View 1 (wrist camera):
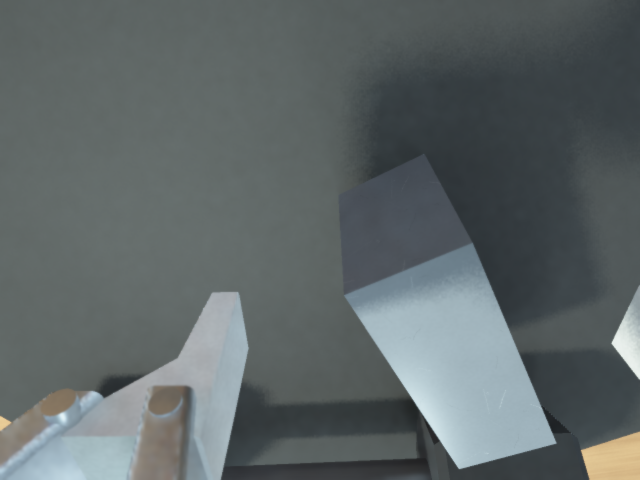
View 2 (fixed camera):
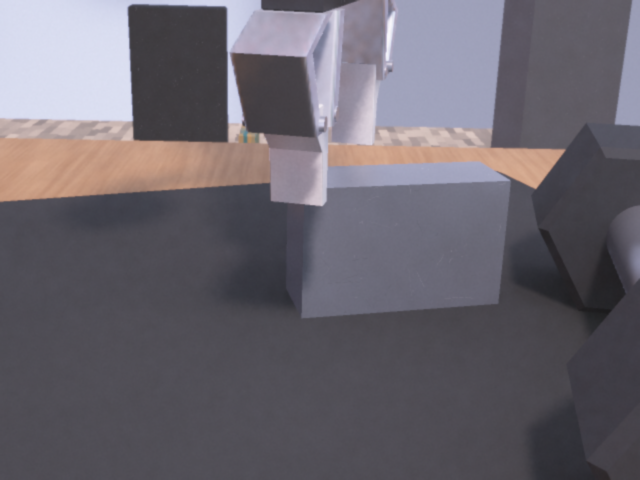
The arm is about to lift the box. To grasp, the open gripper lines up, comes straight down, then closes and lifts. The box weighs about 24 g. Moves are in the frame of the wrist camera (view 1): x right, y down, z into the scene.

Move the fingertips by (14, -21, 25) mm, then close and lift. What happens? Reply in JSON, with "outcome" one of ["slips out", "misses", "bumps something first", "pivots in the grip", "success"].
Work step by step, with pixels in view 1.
Open fingertips: (311, 225) and (607, 219)
Their height above the table: 17 mm
Way in: clear.
The fingers overlap it by 30 mm from their tips.
Width at the pads: 32 mm
Once gripped, the pads press on it about 5° from head-on.
Weight: about 24 g
Center of mass: (441, 312), 30 mm horizontally from the middle of where it's gripped
The pads can hold that.
Answer: {"outcome": "success"}

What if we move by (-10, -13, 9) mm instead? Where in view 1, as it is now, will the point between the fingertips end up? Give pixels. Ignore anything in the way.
(380, 256)
